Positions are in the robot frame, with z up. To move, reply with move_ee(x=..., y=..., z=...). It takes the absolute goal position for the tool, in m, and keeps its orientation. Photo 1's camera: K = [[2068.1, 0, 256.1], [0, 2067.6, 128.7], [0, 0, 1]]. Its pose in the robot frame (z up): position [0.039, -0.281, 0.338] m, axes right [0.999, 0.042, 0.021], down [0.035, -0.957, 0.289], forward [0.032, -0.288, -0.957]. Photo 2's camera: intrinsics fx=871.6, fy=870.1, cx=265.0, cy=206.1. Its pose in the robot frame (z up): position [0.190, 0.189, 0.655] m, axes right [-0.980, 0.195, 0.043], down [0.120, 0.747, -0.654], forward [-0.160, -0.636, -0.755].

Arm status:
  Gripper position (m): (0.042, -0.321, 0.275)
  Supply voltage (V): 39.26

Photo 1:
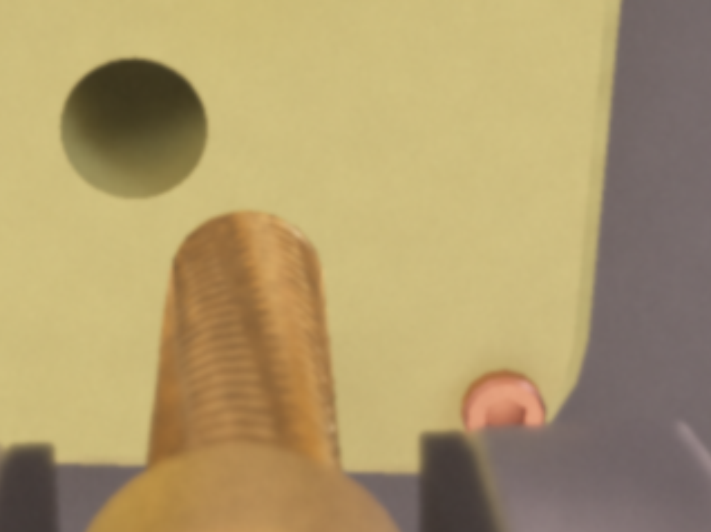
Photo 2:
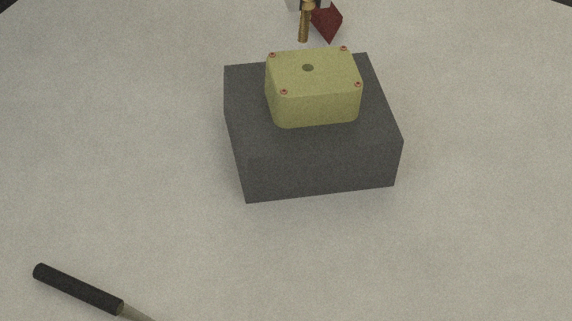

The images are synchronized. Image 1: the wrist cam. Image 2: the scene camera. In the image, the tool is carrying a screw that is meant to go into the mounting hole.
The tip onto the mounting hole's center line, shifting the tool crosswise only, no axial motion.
move_ee(x=0.035, y=-0.322, z=0.275)
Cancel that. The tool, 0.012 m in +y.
move_ee(x=0.042, y=-0.309, z=0.275)
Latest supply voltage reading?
39.26 V
